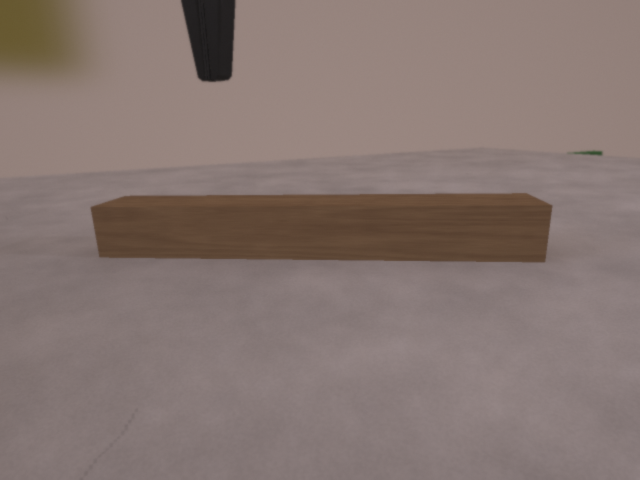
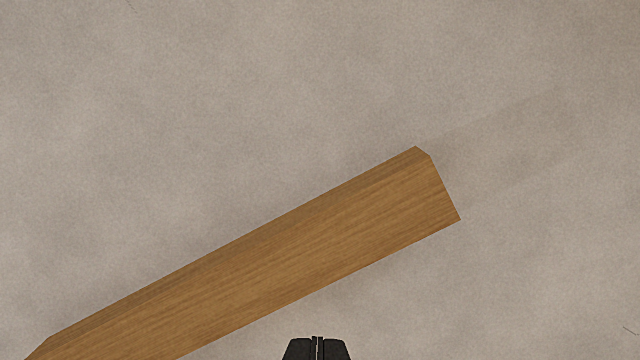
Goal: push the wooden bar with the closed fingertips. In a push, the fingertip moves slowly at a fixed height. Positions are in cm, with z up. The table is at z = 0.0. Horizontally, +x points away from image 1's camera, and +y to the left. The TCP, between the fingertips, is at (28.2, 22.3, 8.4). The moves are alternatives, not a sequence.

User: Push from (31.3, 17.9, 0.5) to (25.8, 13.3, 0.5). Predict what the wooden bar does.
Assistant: It slides, and turns clockwise by about 15° (seen from above).

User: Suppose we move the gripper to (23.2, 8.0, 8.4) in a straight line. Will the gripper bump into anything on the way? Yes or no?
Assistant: No

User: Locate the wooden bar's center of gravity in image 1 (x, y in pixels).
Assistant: (312, 225)

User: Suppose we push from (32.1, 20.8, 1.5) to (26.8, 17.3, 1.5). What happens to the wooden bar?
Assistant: It slides along with almost no turn.

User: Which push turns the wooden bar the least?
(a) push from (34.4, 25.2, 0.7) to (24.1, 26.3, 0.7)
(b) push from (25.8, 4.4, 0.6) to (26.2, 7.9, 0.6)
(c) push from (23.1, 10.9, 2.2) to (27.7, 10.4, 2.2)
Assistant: (b)

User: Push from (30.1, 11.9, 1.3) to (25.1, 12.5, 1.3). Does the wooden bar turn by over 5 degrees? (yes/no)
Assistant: yes

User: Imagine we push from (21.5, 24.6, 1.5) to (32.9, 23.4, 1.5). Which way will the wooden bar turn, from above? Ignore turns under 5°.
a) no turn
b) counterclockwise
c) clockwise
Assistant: c

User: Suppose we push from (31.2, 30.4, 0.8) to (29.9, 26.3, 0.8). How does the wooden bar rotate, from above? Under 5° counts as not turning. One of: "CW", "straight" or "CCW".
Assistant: straight

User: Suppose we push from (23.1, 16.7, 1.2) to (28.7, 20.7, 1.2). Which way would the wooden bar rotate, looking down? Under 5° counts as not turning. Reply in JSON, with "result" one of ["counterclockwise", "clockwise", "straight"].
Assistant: {"result": "clockwise"}

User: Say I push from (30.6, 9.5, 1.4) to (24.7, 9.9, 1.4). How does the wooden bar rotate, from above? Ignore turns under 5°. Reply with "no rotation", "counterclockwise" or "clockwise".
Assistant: clockwise

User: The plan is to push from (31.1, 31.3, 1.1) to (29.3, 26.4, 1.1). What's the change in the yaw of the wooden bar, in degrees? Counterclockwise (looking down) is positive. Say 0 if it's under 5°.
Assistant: 0

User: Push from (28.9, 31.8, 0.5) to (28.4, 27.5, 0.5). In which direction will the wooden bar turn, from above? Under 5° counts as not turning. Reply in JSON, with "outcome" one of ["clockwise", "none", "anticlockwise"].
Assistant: {"outcome": "none"}
